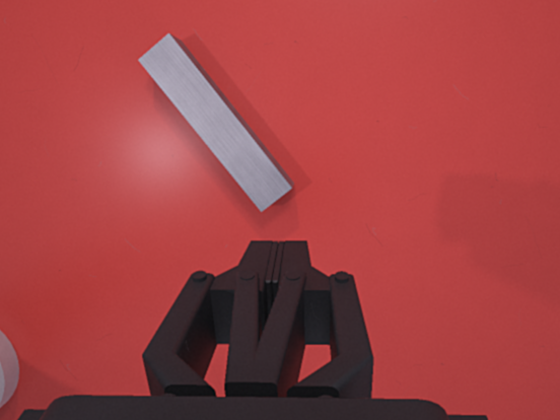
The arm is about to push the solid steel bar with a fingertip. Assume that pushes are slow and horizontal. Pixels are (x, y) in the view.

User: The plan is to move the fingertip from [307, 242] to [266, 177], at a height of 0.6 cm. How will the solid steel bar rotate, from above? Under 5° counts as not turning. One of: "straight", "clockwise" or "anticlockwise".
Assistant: straight
